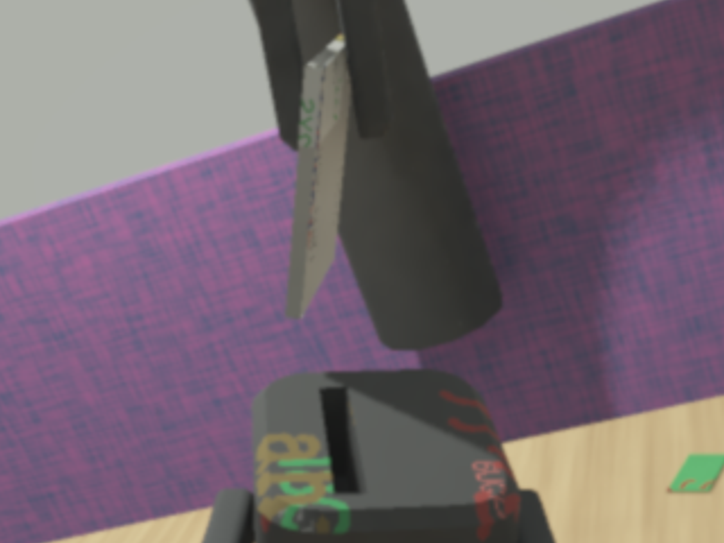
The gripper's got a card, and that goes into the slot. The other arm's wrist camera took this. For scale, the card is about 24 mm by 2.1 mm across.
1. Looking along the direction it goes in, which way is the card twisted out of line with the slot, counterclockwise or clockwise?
It's twisted 14° clockwise out of line.
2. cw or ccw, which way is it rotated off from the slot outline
cw
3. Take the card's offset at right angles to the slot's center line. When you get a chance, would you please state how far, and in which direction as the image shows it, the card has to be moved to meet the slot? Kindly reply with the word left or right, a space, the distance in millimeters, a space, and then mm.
right 4 mm
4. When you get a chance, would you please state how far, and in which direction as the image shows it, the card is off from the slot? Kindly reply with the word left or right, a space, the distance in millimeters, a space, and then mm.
left 4 mm
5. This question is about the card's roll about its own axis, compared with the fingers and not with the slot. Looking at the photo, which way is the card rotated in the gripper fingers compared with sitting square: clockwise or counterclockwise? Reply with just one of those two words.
clockwise
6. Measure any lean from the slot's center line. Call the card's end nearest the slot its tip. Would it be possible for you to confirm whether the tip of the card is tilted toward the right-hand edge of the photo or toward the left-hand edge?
It is tilted toward the left-hand edge.
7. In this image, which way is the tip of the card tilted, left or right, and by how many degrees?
Left, 5 degrees
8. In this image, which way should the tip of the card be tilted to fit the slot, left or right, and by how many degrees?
Right, 5 degrees
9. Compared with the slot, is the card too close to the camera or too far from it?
Too far
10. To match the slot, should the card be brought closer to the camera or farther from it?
Closer
